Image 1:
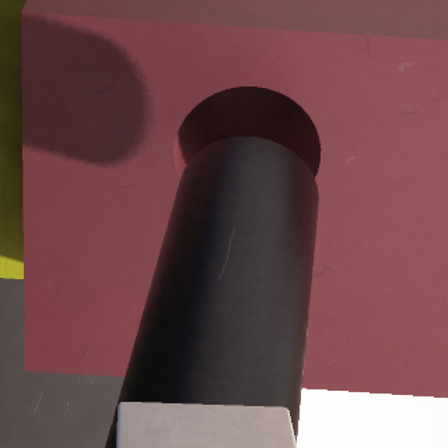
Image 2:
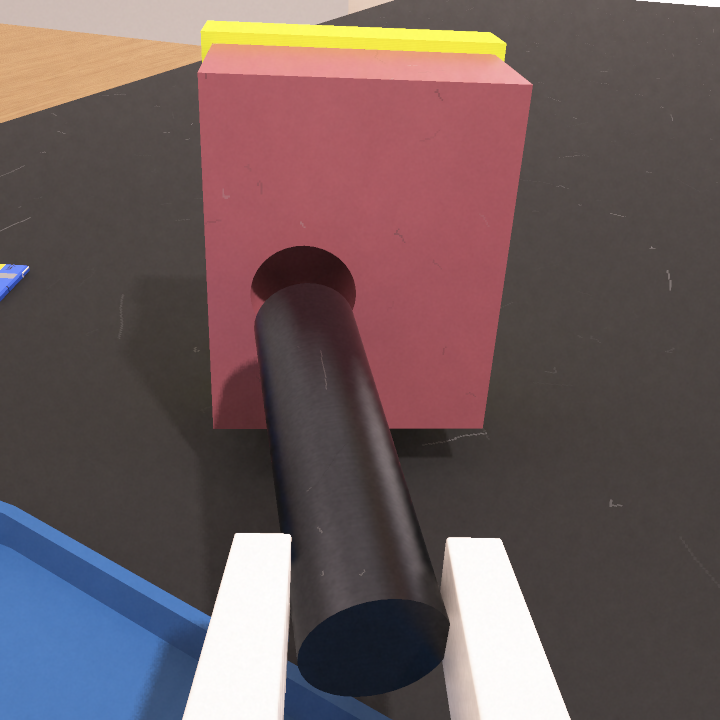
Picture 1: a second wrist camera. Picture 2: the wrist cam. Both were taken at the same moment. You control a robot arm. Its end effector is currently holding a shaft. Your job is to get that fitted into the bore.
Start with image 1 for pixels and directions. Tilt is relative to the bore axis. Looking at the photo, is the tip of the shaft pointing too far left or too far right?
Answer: It's pointing too far right.
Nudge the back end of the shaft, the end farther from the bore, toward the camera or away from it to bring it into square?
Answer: Toward the camera
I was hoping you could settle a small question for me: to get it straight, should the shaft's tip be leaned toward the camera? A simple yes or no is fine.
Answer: No
